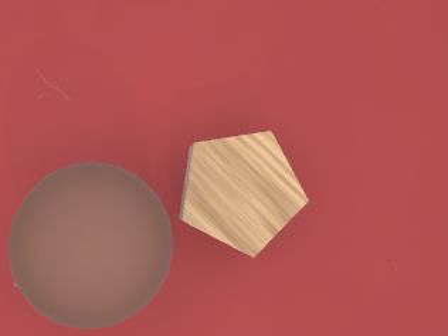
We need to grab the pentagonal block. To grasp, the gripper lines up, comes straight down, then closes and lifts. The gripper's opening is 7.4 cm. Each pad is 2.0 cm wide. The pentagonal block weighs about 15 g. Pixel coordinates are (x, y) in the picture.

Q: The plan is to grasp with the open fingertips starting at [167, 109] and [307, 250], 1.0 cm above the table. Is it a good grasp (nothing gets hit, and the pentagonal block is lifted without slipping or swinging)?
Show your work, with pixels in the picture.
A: Way in: clear.
The fingers overlap it by 0.8 cm from their tips.
Width at the pads: 4.3 cm
Once gripped, the pads press on it head-on.
Weight: about 15 g
Center of mass: [237, 190], 0.3 cm horizontally from the middle of where it's gripped
The pads can hold that.
Answer: Yes.
